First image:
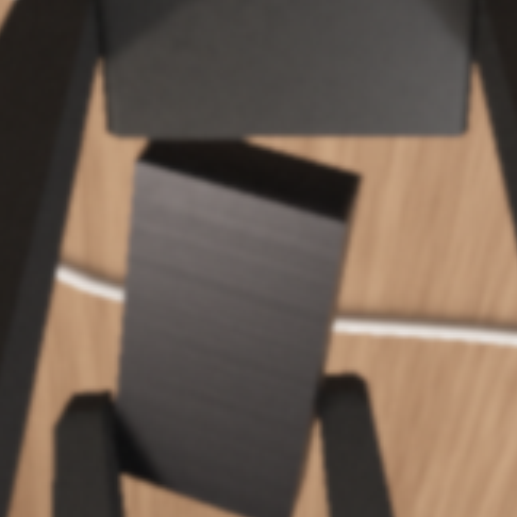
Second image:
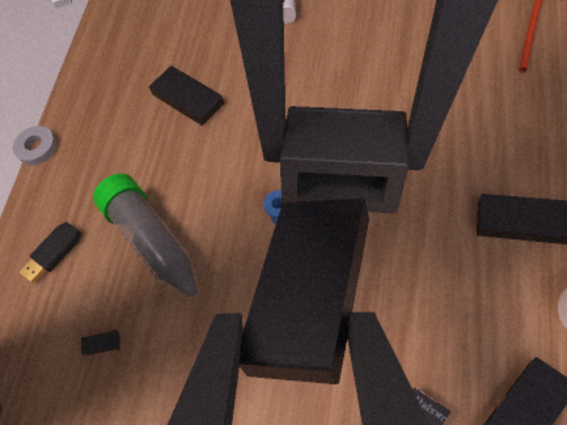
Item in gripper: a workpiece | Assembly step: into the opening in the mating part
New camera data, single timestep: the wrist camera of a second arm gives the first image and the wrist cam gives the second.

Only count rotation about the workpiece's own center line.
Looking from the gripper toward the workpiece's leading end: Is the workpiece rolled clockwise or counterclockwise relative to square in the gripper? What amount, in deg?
counterclockwise, 16°
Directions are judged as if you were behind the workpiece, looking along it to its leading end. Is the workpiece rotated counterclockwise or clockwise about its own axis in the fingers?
counterclockwise
